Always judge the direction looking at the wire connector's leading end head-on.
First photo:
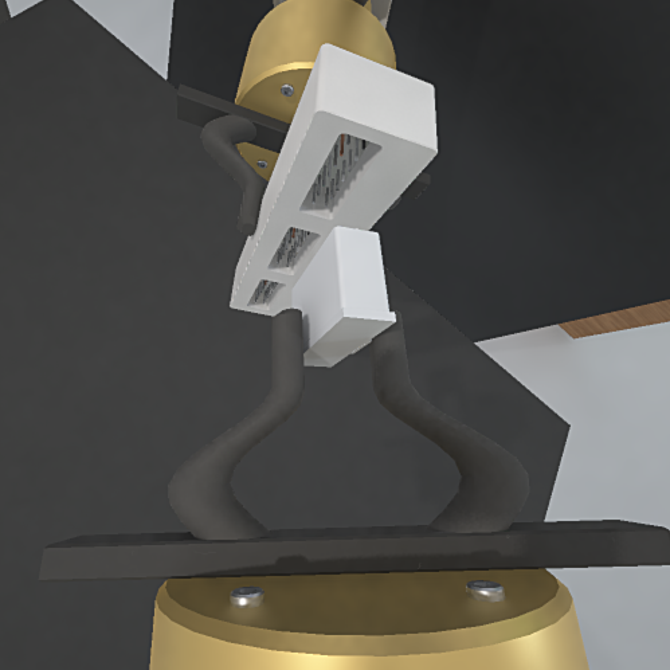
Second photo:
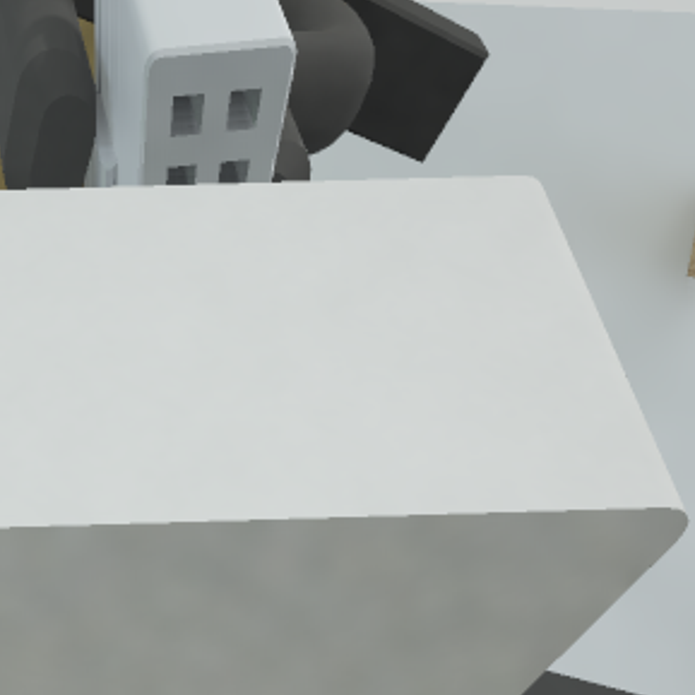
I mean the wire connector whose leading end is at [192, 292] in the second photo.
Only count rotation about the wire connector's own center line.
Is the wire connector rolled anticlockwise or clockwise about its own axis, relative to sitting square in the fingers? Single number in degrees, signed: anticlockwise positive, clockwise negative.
20
